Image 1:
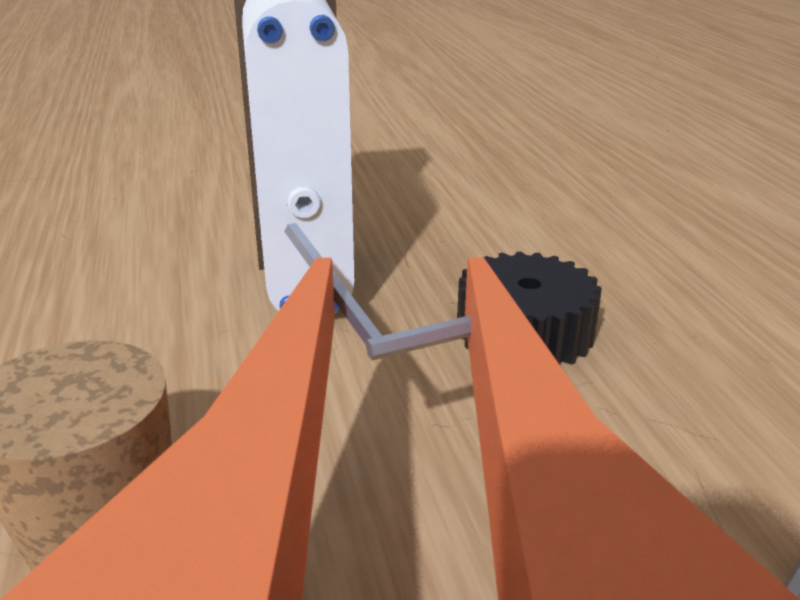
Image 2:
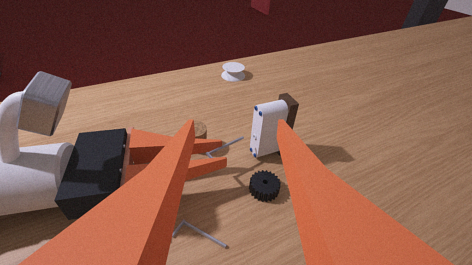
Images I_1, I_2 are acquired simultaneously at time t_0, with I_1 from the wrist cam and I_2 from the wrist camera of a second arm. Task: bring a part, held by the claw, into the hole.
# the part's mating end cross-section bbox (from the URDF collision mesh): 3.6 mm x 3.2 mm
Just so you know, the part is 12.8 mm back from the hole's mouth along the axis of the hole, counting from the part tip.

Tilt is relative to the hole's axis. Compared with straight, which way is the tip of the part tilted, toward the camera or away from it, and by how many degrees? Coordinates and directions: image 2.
Away from the camera, 9°
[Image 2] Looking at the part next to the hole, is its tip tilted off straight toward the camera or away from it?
Its tip is tilted off away from the camera.
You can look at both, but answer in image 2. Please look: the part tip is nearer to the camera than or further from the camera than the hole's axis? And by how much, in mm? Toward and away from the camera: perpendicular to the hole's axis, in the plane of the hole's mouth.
Further, 2.8 mm
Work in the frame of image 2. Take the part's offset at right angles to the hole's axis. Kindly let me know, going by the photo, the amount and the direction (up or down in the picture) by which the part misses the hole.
Up, 2.6 mm
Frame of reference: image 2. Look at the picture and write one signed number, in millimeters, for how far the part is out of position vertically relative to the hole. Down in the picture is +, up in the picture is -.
-2.6 mm
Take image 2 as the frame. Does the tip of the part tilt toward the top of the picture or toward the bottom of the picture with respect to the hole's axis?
Up
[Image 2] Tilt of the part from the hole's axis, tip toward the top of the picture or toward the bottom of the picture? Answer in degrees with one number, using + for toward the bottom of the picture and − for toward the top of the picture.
-9
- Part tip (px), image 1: [291, 229]
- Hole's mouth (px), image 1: [304, 204]
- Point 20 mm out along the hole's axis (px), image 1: [312, 242]
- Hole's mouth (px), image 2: [254, 136]
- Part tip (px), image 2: [243, 137]
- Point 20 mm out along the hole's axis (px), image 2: [239, 140]
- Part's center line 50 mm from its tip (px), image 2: [207, 154]
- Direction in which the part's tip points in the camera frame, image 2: [0.80, -0.36, 0.47]
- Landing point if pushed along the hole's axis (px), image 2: [252, 134]
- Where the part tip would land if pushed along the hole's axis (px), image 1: [287, 206]
